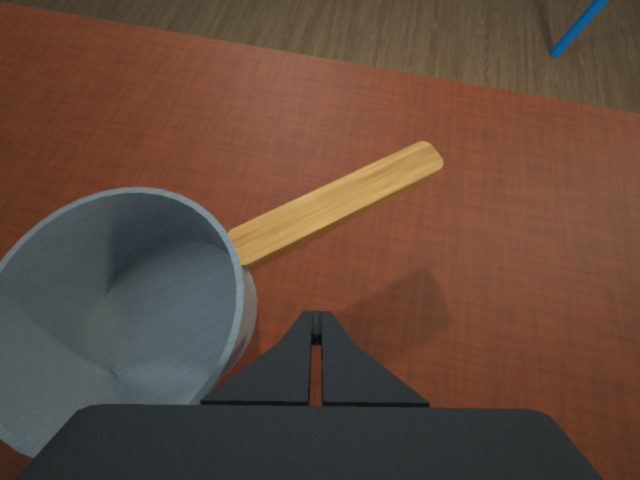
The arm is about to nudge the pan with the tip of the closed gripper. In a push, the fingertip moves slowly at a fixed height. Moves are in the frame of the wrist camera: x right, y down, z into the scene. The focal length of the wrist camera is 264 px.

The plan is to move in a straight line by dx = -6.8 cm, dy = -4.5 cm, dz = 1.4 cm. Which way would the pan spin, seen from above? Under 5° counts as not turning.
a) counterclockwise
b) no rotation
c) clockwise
a

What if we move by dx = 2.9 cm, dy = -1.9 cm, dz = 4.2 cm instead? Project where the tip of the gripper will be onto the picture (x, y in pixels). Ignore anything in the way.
(360, 269)

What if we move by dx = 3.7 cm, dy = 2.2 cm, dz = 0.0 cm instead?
(388, 357)

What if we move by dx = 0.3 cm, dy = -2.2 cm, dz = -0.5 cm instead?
(322, 274)

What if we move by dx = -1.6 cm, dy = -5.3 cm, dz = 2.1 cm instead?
(291, 217)

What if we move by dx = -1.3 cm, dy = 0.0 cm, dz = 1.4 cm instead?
(294, 308)

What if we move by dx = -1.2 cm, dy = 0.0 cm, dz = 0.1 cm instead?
(293, 315)

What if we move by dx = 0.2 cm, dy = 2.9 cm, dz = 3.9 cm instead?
(320, 342)

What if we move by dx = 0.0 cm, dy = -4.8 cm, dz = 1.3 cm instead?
(317, 223)
